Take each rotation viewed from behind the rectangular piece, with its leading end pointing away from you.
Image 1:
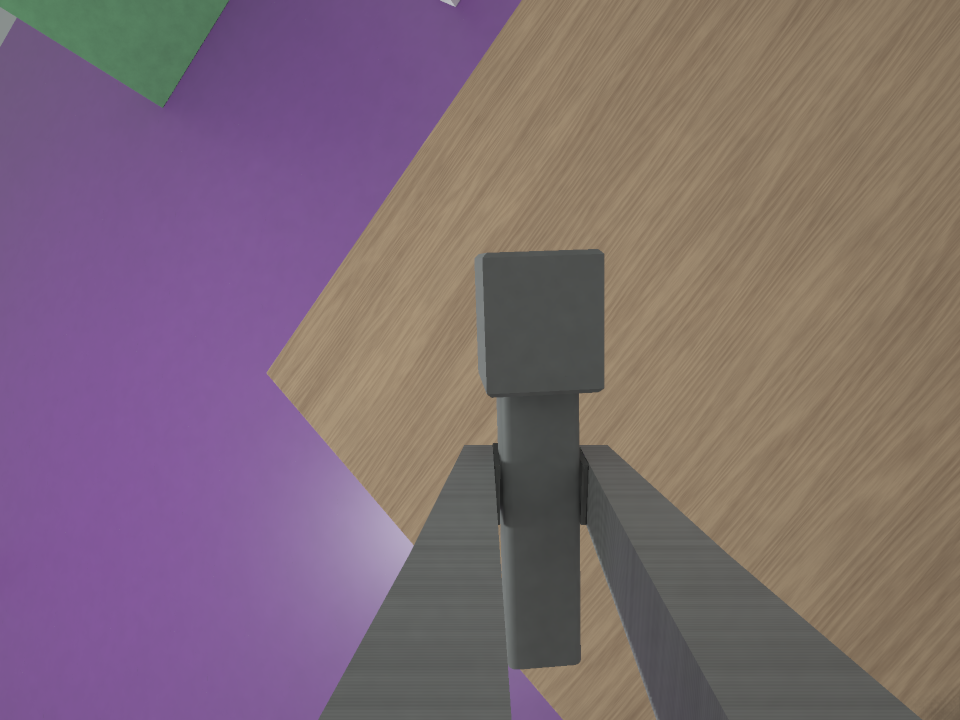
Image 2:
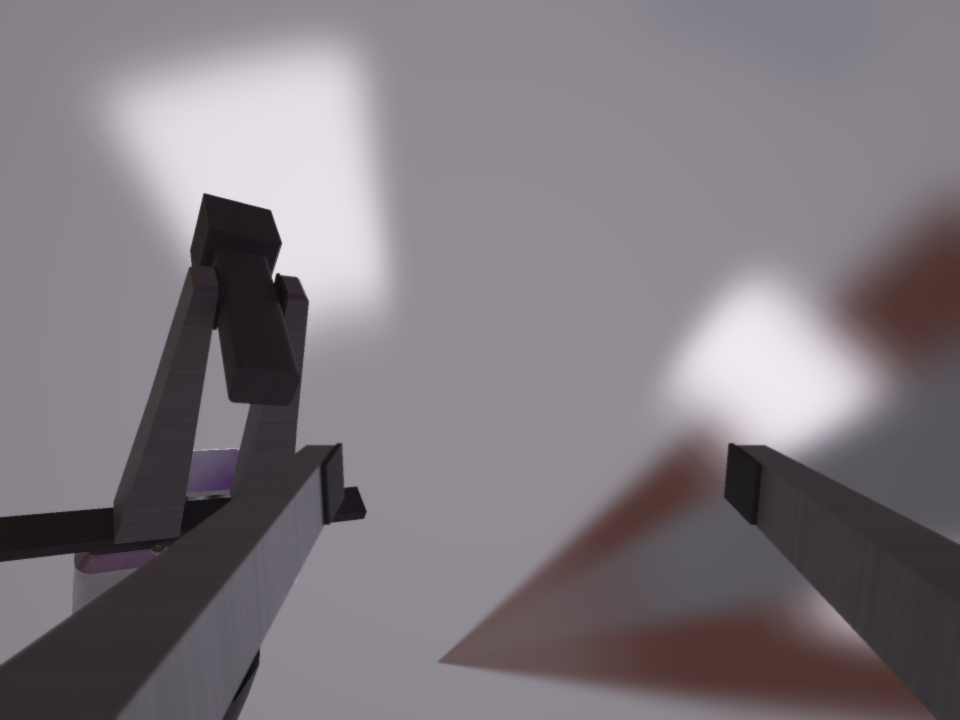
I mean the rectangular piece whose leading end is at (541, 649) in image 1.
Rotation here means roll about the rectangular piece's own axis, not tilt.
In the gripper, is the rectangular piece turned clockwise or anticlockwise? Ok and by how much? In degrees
Anticlockwise, 4 deg
